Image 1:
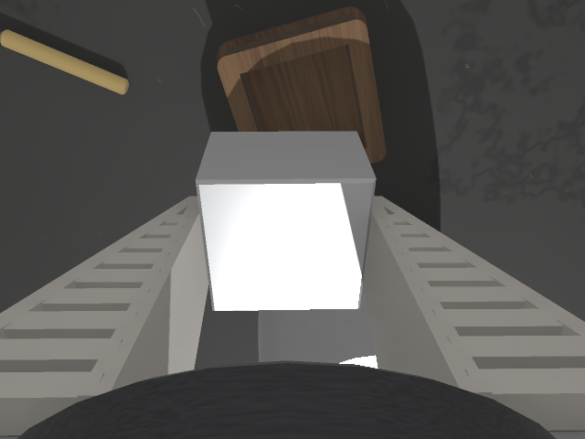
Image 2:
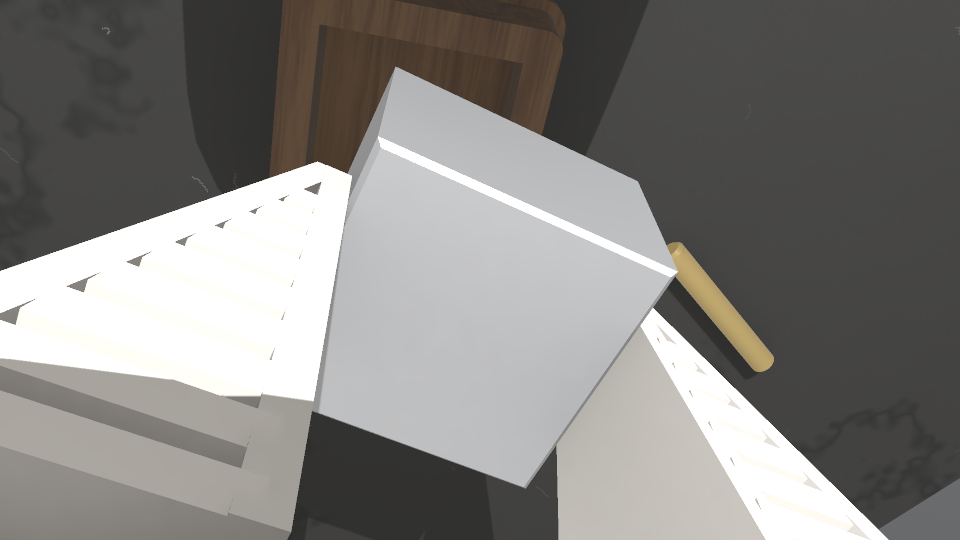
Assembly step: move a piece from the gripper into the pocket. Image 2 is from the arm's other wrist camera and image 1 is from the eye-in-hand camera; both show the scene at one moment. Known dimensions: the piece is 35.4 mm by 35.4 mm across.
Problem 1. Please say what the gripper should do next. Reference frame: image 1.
Twist the piece 15 deg counterclockwise, as seen from its rear end. Move the piece 8.0 mm right and 7.5 mm toward the camera. Then slide it straight in.
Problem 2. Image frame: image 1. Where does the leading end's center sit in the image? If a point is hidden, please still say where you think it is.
[284, 193]
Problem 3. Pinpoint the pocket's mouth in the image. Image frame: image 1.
[306, 112]
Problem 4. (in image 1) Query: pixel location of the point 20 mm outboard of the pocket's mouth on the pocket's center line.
[309, 133]
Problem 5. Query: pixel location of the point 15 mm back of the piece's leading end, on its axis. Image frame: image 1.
[285, 224]
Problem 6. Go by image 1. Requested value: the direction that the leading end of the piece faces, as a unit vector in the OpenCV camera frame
[-0.03, -0.55, 0.84]
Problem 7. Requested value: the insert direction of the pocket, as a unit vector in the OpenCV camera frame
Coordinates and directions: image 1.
[-0.01, -0.53, 0.85]
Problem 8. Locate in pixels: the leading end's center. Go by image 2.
[461, 233]
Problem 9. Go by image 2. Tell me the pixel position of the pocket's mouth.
[406, 138]
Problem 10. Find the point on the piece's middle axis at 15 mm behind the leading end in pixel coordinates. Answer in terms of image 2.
[461, 288]
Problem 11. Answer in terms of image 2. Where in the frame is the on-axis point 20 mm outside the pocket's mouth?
[400, 185]
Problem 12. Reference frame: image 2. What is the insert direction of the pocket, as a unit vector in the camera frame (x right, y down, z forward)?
[-0.01, -0.53, 0.85]
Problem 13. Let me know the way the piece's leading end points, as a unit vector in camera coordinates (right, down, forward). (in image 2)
[-0.01, -0.50, 0.87]
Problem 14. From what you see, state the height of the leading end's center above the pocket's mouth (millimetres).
43.4
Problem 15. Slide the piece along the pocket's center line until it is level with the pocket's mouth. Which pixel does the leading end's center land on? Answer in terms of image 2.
[461, 118]
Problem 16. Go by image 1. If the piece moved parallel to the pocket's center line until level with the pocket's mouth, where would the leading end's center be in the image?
[284, 134]
